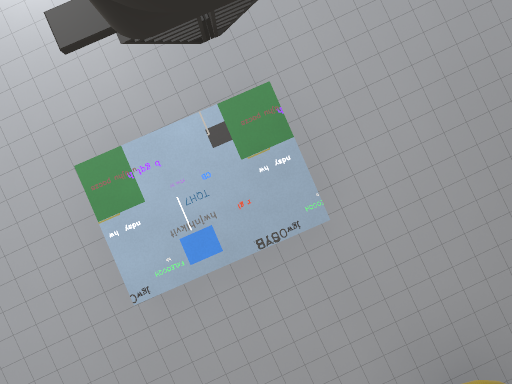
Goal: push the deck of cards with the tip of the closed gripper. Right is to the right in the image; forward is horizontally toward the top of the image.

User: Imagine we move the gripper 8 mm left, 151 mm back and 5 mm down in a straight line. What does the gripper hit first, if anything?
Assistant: The deck of cards
